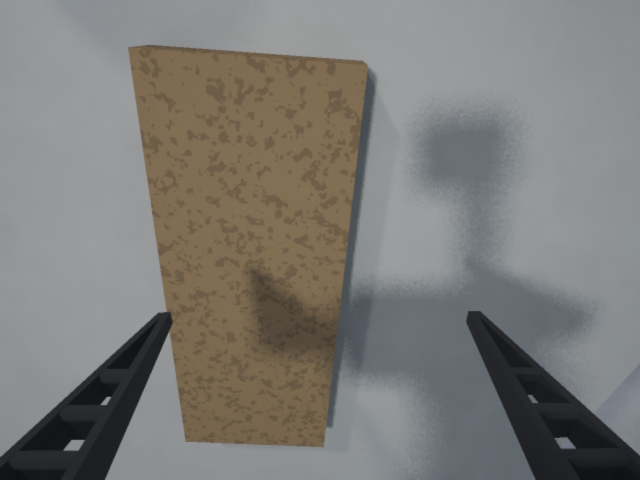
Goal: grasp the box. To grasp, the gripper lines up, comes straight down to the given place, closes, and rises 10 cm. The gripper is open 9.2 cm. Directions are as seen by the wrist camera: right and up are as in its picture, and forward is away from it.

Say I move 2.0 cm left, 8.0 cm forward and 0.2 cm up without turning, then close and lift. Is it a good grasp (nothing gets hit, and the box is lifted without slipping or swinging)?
No

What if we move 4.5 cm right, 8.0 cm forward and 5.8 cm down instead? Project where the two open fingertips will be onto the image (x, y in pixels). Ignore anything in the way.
(317, 400) and (496, 399)

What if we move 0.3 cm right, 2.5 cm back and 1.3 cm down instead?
(146, 388) and (517, 386)

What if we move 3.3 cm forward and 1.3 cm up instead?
(202, 267) and (436, 266)

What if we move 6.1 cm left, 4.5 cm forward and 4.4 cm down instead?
(68, 401) and (284, 400)

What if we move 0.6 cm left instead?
(151, 317) and (446, 316)

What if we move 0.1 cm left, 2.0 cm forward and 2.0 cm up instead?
(189, 251) and (443, 250)

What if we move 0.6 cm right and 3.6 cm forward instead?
(221, 300) and (449, 299)
